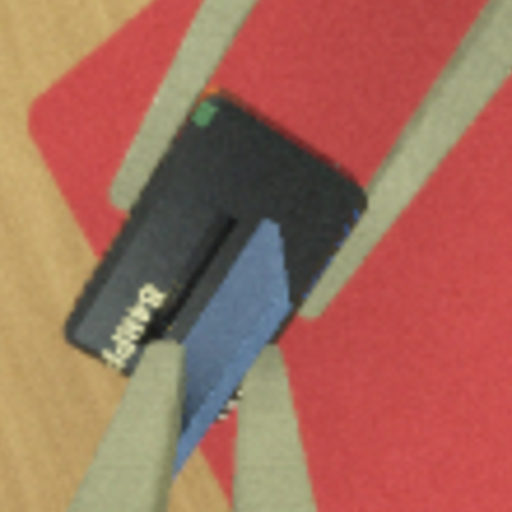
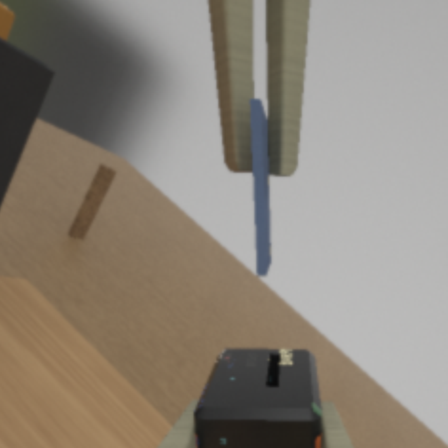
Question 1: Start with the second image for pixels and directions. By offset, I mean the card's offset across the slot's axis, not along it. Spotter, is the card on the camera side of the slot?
Yes

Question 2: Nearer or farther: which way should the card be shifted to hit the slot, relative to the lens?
Farther

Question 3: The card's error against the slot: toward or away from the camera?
Toward

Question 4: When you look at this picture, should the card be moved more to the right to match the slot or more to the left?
right

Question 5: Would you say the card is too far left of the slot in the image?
Yes

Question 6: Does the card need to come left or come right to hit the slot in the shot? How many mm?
Right, 2.1 mm

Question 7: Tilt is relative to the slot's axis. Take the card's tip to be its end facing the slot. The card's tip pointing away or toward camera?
toward

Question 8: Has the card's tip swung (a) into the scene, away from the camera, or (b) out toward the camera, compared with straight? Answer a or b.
b
